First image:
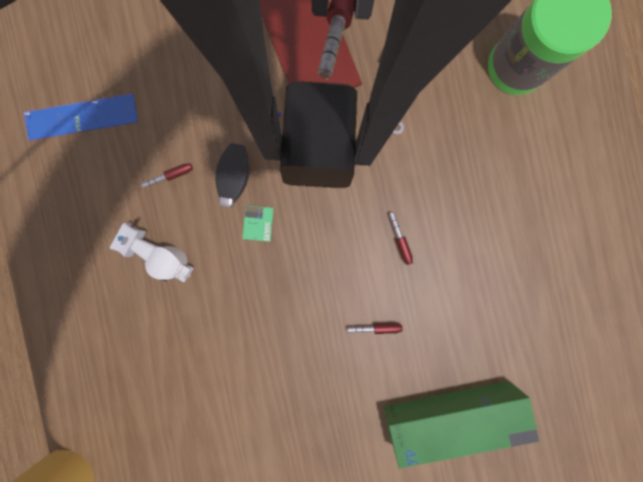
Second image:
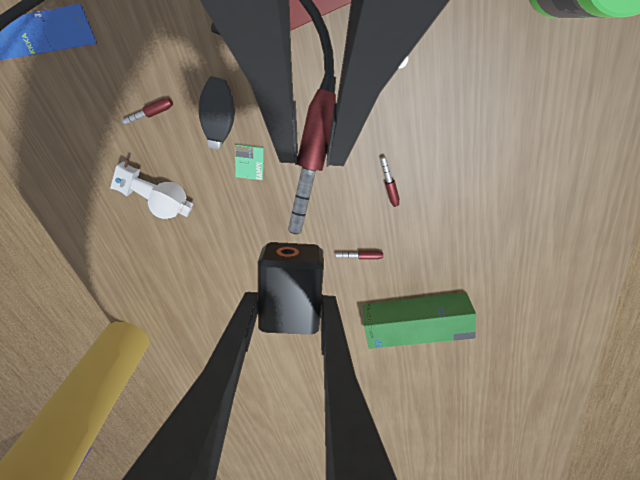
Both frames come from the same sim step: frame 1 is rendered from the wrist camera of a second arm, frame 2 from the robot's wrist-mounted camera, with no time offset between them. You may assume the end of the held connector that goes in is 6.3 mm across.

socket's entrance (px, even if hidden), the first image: [316, 95]
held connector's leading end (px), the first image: [324, 75]
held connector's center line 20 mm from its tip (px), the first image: [334, 37]
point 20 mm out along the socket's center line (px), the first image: [319, 53]
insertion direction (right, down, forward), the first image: [-0.05, 0.99, -0.15]
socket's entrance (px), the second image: [287, 251]
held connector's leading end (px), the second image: [294, 232]
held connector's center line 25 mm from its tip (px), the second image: [306, 178]
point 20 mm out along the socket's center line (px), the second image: [288, 210]
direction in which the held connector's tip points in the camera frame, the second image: [-0.24, 0.92, 0.30]
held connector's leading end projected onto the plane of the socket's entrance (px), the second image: [293, 252]
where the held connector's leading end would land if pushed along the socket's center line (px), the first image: [323, 95]
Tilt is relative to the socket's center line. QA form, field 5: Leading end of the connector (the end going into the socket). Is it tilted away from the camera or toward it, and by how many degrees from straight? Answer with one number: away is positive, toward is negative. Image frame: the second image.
-4°
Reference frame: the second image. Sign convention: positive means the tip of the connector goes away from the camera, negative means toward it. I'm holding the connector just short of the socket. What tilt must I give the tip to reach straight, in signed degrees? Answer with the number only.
4
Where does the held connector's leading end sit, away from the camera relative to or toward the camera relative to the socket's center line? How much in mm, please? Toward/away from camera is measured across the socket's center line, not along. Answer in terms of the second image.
0 mm
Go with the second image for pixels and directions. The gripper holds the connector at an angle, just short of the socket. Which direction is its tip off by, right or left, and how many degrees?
Left, 11 degrees
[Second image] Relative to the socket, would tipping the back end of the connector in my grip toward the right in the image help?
No
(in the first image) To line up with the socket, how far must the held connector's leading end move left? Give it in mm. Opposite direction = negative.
3
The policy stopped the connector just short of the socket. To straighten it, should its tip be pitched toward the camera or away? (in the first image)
Its tip should be pitched away from the camera.
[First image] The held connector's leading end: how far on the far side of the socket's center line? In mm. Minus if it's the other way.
0
